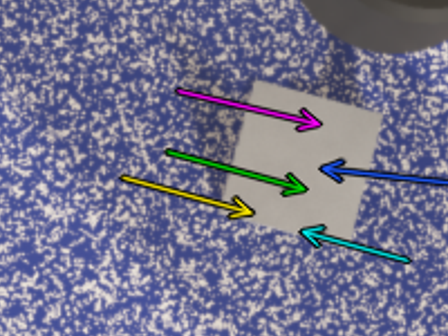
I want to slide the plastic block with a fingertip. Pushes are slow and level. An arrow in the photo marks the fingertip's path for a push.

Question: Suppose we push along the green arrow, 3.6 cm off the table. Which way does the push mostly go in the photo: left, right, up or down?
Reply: right

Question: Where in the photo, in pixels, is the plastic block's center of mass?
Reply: (296, 166)

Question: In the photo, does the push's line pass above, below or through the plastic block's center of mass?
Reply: Below it

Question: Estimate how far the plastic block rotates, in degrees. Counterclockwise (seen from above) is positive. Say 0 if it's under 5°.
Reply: 28
